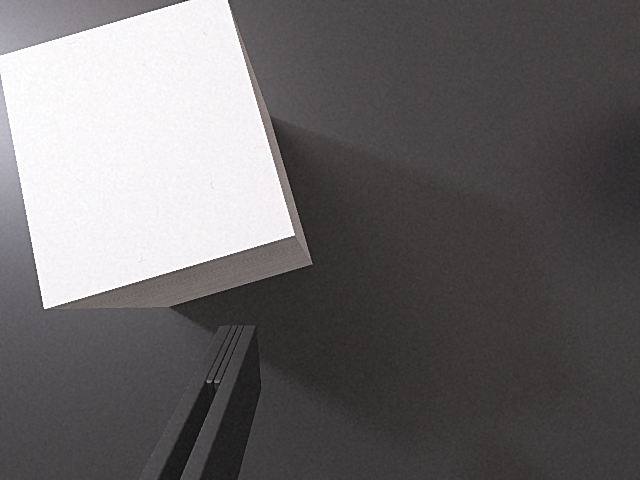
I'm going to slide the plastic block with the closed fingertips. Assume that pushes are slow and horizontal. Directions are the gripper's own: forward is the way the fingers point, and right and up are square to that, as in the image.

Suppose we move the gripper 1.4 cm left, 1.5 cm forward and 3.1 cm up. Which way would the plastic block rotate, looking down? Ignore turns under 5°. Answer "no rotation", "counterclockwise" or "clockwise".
no rotation

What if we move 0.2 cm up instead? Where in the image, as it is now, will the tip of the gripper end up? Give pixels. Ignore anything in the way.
[240, 350]
